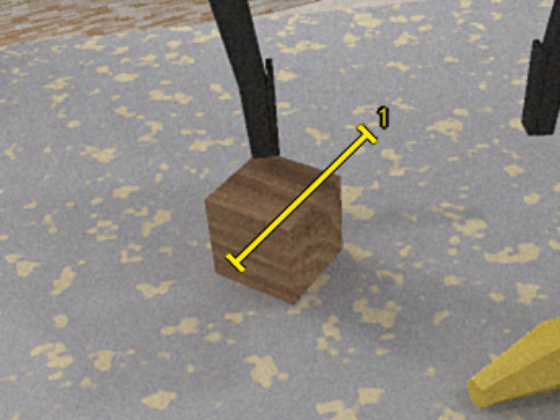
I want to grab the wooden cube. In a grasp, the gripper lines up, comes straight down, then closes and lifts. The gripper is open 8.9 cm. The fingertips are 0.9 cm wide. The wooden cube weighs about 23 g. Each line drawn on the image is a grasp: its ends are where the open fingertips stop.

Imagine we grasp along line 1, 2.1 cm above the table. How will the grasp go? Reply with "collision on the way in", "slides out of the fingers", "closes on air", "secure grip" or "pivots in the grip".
secure grip
